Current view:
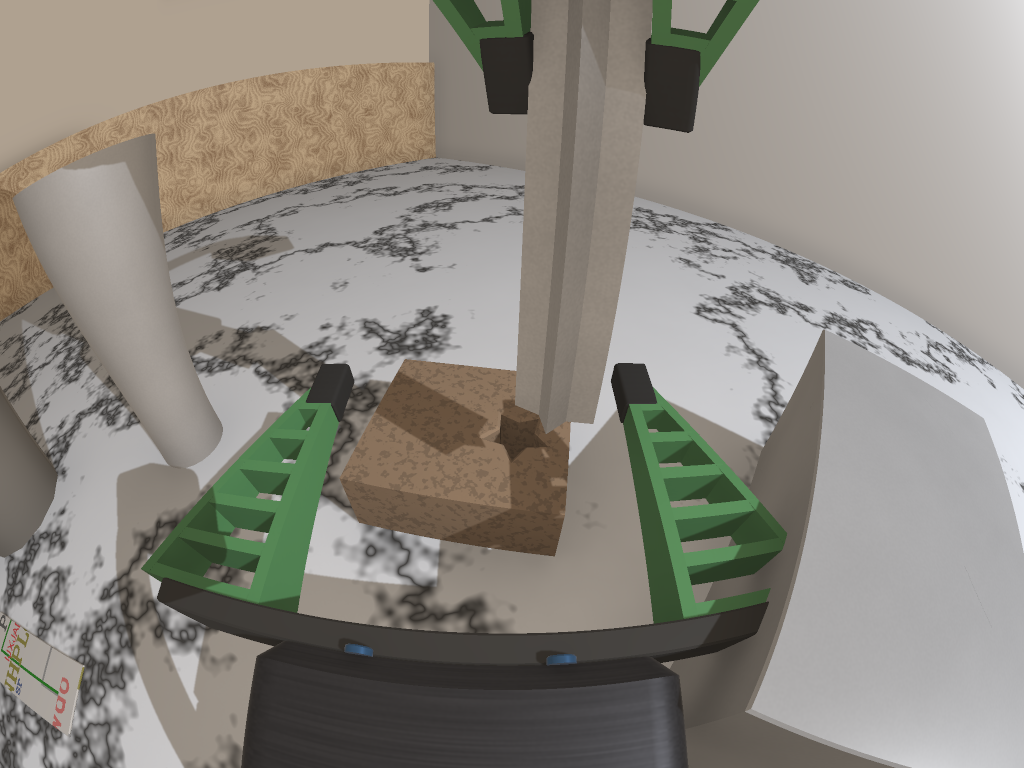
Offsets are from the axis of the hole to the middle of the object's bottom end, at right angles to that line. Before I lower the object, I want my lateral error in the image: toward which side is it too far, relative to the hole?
The right.

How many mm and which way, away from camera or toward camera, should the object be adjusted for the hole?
18.9 mm away from the camera.

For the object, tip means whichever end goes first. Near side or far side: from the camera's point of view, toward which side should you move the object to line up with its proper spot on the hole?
Far side

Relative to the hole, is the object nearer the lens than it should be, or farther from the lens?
Nearer

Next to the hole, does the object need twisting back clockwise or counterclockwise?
counterclockwise
